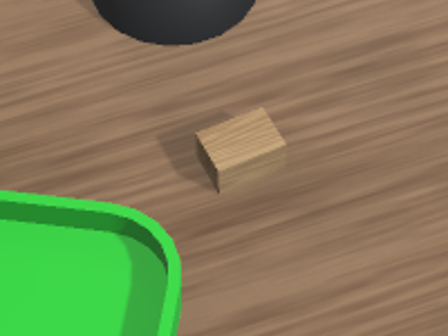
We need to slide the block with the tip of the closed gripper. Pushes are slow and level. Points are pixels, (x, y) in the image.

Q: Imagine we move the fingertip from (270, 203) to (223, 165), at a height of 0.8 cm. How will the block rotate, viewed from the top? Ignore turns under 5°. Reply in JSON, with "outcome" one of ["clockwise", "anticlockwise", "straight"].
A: {"outcome": "clockwise"}
